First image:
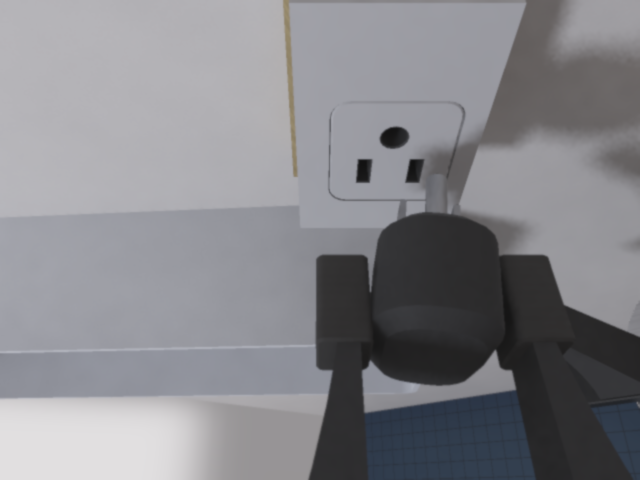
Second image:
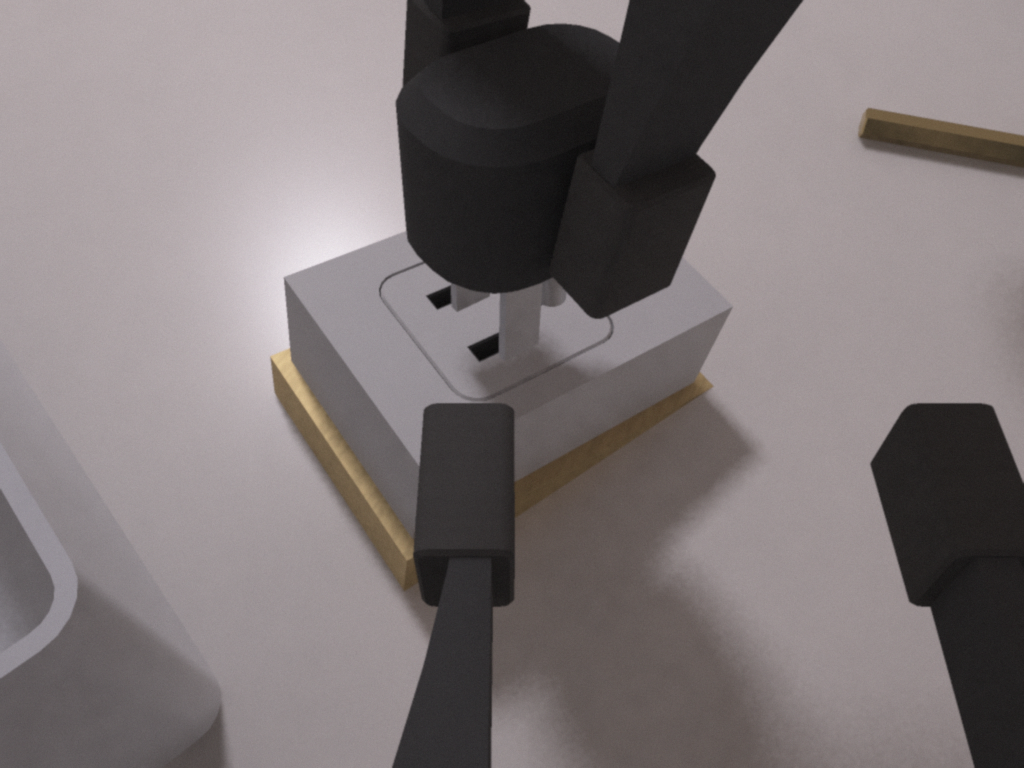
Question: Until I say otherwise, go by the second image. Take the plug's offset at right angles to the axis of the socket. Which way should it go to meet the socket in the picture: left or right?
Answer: Left
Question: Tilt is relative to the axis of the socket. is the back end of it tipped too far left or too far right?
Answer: left
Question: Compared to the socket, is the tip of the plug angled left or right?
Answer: Right.
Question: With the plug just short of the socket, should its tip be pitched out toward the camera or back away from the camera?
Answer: Back away from the camera
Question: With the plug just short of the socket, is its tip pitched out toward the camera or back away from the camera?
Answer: Out toward the camera
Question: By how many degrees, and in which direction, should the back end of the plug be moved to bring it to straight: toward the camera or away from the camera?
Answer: 4°, toward the camera
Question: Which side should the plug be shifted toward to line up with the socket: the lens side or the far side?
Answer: the far side
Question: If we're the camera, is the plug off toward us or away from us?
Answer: toward us
